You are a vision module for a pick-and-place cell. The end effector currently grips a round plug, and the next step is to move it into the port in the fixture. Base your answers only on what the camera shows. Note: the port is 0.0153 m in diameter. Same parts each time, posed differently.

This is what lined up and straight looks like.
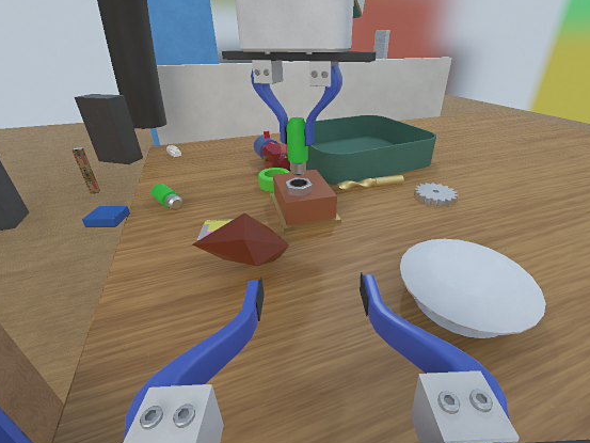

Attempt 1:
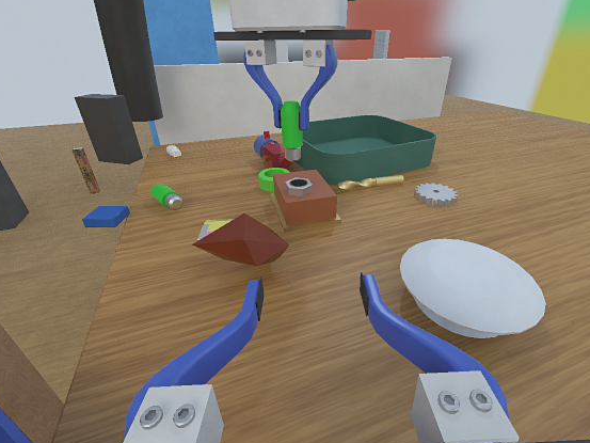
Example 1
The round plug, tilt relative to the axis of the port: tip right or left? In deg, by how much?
0.1 degrees left
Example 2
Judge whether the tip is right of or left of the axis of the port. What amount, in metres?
0.004 m left
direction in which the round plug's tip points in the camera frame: [0.00, 0.86, 0.50]

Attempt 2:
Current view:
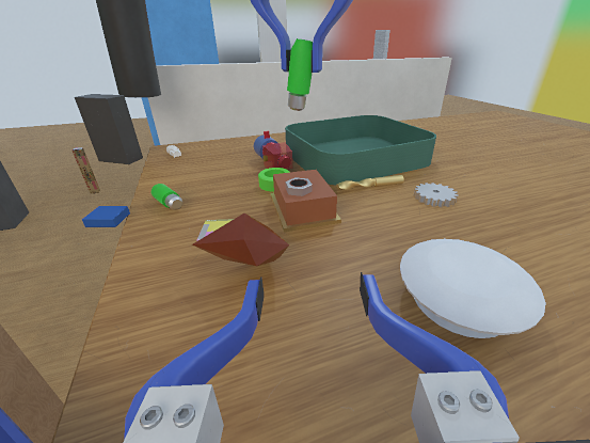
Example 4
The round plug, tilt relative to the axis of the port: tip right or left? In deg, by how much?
9.0 degrees left
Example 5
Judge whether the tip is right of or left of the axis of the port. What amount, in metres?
0.000 m
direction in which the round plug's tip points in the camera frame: [-0.15, 0.83, 0.54]

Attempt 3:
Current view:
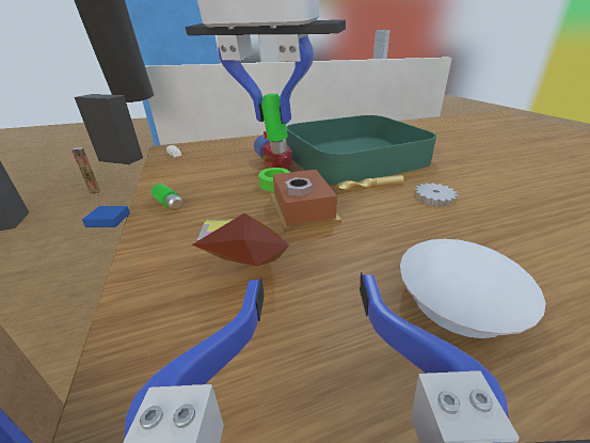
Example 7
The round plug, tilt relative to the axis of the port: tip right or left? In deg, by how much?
5.1 degrees right
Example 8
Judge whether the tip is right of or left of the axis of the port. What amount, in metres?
0.016 m left
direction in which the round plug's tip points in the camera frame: [0.09, 0.85, 0.52]

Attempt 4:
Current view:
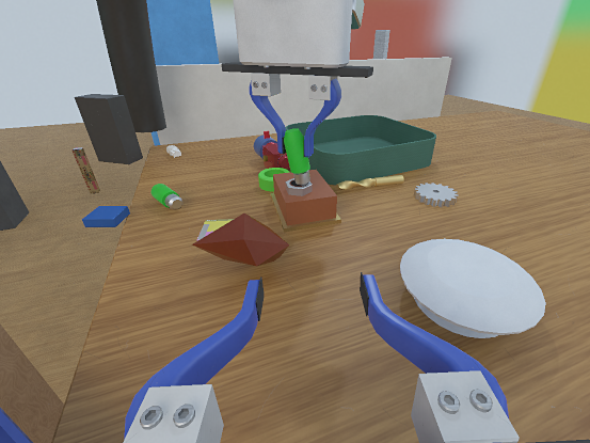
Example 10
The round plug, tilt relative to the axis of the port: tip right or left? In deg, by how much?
10.3 degrees right
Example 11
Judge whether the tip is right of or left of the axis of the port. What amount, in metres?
0.005 m right
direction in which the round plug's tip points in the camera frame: [0.19, 0.86, 0.47]

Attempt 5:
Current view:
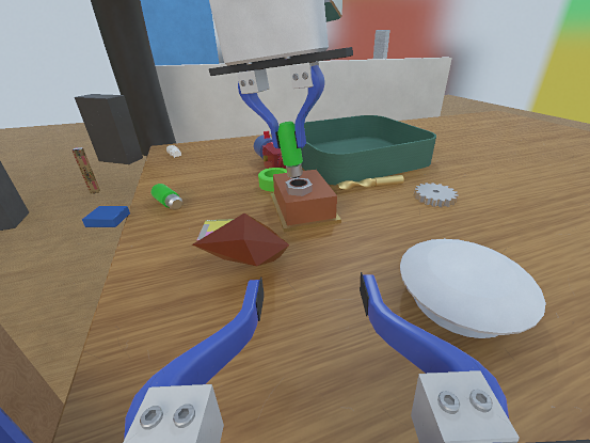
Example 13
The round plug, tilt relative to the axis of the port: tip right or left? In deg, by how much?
7.2 degrees right
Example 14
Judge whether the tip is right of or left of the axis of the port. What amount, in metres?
0.003 m left
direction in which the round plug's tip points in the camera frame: [0.13, 0.88, 0.46]

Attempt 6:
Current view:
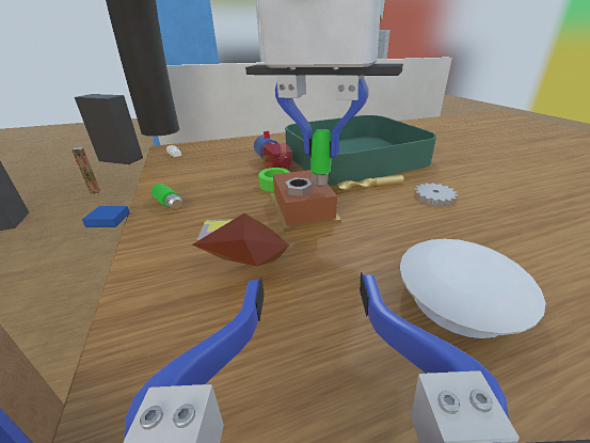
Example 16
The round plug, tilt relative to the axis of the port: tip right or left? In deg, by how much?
2.8 degrees left
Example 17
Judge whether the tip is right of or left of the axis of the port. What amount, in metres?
0.020 m right
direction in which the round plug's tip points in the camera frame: [-0.04, 0.88, 0.47]

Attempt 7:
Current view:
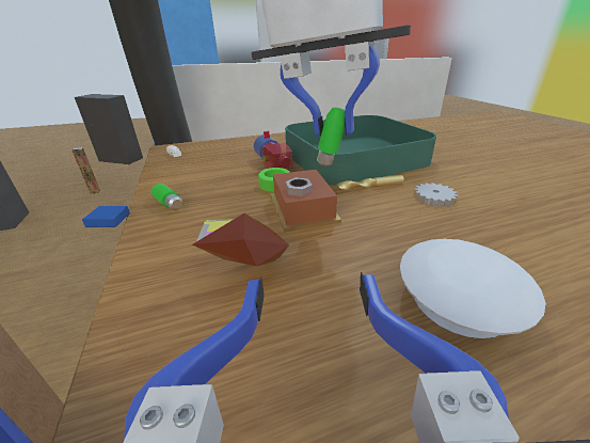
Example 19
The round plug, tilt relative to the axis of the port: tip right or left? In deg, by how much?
13.9 degrees left
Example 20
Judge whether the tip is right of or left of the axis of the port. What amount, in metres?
0.024 m right
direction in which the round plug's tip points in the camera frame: [-0.24, 0.83, 0.51]
